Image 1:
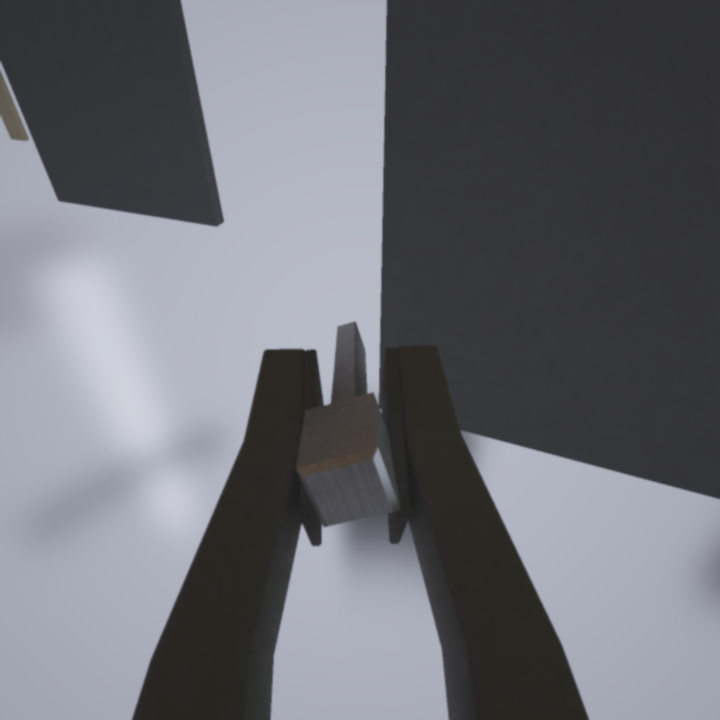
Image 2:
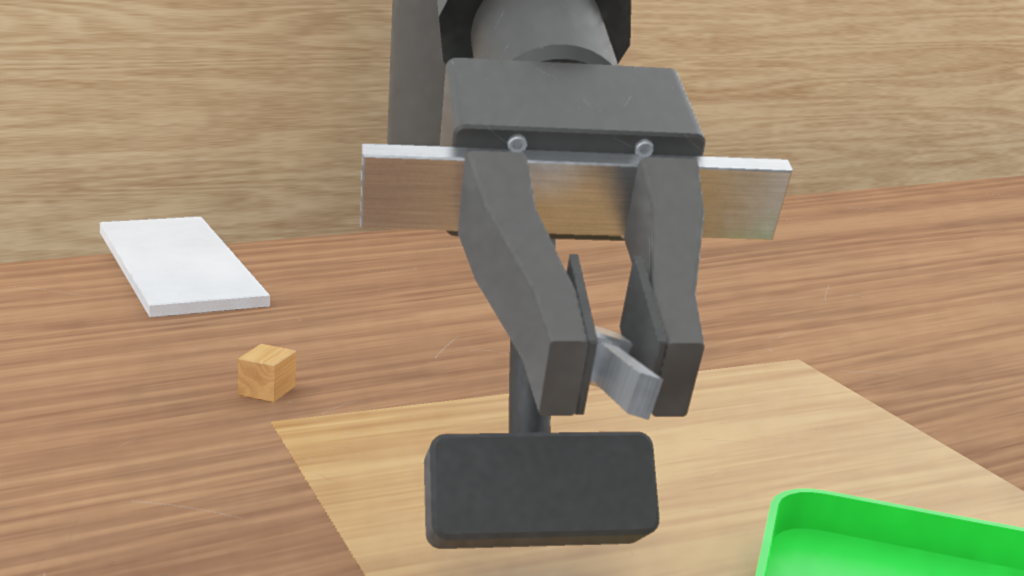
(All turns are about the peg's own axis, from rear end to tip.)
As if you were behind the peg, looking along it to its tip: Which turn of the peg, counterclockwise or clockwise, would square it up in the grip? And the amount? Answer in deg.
clockwise, 16 degrees
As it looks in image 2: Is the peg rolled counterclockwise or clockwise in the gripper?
clockwise
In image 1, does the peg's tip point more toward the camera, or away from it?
away
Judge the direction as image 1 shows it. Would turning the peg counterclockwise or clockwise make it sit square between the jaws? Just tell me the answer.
clockwise
